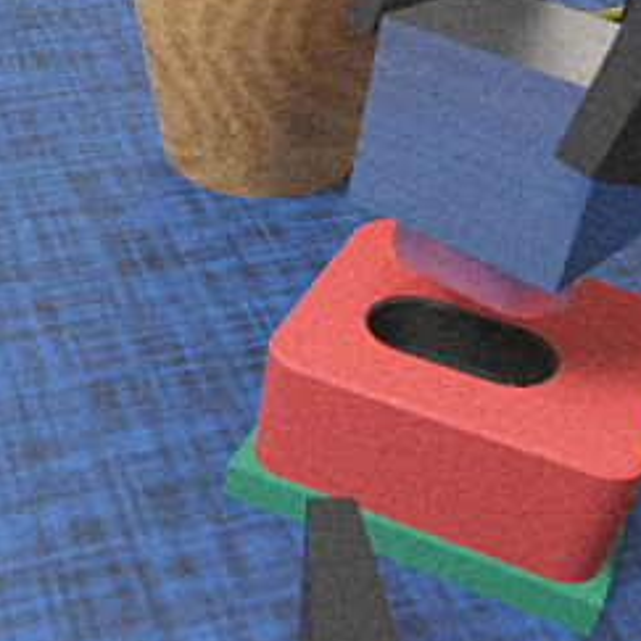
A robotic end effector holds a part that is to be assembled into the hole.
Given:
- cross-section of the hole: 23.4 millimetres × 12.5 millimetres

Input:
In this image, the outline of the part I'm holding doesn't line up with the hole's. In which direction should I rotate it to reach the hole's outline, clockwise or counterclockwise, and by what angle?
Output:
Counterclockwise, 17°.
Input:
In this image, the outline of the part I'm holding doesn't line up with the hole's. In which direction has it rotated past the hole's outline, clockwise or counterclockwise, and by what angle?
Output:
Clockwise, 17°.
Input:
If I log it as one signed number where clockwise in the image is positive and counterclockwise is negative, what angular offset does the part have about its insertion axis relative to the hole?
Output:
17°
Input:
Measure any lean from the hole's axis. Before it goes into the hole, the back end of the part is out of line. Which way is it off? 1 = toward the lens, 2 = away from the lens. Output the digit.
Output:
2
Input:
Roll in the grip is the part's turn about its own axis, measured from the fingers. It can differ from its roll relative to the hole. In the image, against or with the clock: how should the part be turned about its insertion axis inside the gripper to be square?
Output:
with the clock
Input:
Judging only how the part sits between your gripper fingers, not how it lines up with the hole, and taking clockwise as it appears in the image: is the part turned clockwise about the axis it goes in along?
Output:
No
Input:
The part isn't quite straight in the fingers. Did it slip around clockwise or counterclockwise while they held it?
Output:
It slipped around counterclockwise, 20 degrees.
